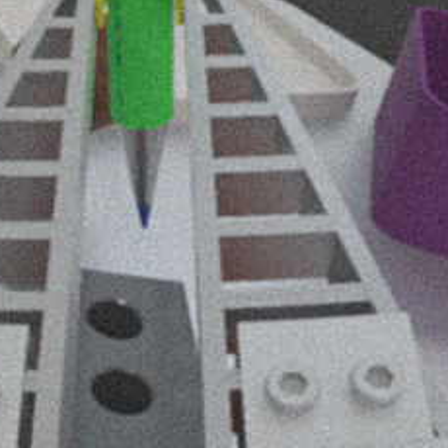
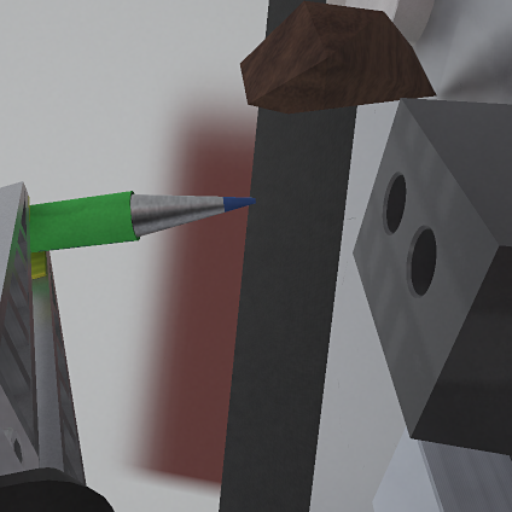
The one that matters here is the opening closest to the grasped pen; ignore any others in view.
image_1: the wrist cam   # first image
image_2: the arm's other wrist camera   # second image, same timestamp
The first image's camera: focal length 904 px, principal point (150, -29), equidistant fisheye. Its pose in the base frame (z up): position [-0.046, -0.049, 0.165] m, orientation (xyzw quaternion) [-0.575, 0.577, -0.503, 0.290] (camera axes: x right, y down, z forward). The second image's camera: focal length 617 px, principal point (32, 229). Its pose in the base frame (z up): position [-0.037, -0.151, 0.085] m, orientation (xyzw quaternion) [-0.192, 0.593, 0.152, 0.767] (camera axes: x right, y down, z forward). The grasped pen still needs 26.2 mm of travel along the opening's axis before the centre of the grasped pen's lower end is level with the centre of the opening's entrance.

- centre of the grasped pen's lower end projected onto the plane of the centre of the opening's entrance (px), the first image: (113, 327)
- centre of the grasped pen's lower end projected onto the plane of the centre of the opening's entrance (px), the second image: (396, 214)
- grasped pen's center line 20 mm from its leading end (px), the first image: (142, 136)
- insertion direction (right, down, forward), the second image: [0.97, 0.11, -0.22]
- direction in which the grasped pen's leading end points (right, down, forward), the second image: [0.93, -0.12, -0.34]
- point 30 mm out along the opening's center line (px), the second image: (236, 188)
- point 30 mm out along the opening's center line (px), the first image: (151, 201)
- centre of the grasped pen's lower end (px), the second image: (255, 200)
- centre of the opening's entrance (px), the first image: (115, 318)
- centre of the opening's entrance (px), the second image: (393, 203)
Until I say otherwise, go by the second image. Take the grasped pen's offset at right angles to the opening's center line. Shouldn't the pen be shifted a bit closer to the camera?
No
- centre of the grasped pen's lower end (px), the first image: (144, 226)
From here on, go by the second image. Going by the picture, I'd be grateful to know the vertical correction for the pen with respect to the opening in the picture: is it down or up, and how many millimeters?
Up, 2 mm
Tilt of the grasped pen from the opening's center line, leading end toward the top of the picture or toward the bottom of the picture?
up
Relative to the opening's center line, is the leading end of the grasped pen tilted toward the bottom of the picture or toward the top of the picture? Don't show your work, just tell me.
up
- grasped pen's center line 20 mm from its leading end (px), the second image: (157, 212)
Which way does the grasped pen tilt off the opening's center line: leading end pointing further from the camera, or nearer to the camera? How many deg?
6° nearer
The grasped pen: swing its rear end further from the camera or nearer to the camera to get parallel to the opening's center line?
nearer
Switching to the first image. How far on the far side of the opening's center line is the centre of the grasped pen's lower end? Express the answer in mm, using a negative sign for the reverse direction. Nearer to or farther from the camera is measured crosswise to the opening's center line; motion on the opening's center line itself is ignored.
-3
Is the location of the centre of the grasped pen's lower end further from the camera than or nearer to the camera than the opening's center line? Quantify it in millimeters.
3 mm nearer
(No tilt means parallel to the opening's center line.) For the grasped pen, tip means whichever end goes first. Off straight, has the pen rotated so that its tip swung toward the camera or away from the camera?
Away from the camera
